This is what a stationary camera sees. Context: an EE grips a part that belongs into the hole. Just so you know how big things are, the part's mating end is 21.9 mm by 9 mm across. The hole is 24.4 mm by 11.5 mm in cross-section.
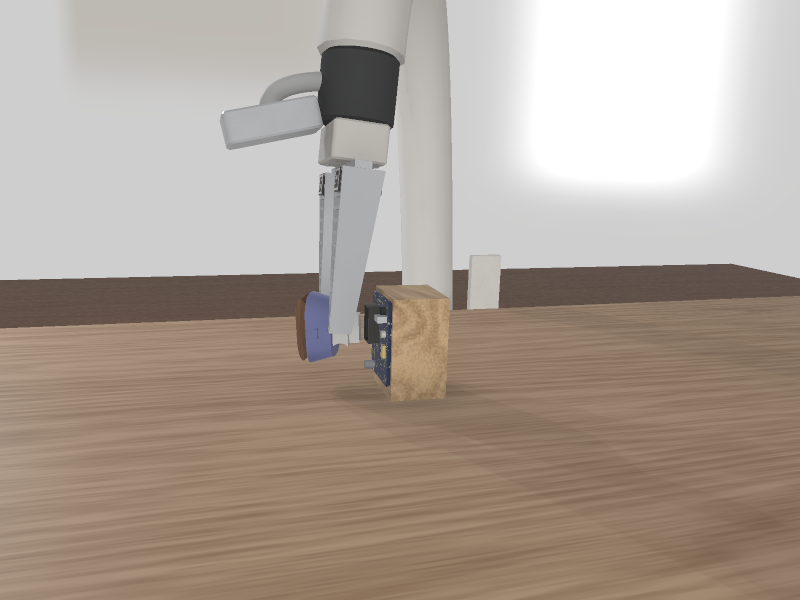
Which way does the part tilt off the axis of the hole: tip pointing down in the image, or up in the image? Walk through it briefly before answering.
Tip at (359, 327)
30 mm back along its center line: (321, 326)
If it were straight, that would be at (320, 328)
The difference has a component of 2.0 px up in the image
At about 1.32 px/mm, that's 2.0 / 1.32 = 1.5 mm
Its tail end leans asin(1.5 / 30) = 3° that way, so its tip points down in the image
Answer: down
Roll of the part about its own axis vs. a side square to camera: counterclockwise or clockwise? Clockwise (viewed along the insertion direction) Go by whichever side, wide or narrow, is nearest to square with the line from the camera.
clockwise
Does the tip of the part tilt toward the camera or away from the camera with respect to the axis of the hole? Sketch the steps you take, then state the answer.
If it were straight, the part would be seen about 78° from end-on
It's seen about 101° from end-on
Its tail end leans 101 - 78 = 23° away from the camera, so its tip points toward the camera
Answer: toward
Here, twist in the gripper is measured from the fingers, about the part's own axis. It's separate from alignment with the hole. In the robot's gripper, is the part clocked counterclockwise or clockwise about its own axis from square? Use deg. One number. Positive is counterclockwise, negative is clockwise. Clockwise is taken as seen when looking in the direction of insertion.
-8
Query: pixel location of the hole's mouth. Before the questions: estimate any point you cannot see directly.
(366, 323)
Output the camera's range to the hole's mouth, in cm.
54.8 cm
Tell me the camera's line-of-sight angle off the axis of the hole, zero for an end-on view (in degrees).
78
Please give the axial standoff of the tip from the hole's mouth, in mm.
3.9
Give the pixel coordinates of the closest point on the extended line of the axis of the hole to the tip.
(361, 323)
